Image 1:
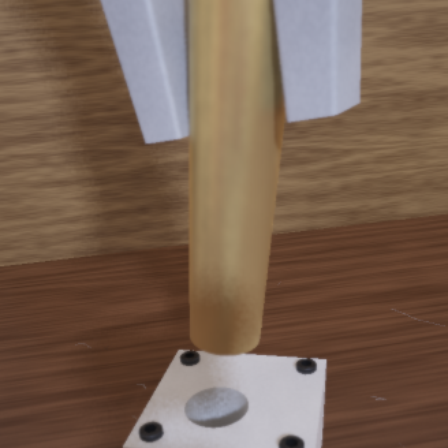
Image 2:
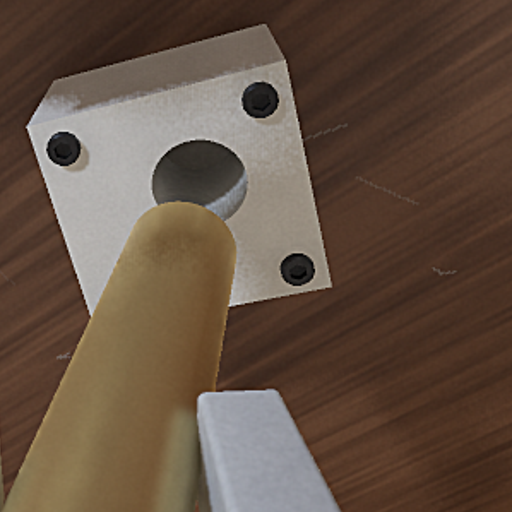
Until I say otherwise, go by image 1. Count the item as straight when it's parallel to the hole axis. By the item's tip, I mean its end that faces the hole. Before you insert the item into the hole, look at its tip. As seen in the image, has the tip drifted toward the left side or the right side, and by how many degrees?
The left side, 7 degrees

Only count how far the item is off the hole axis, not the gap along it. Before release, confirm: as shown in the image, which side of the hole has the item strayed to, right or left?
Right

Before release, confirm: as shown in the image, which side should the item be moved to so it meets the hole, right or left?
Left

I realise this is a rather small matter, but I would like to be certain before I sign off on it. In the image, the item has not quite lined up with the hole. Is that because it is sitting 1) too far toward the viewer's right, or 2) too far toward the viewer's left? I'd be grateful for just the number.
1

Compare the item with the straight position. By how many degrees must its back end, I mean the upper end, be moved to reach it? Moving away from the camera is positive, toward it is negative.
+4°
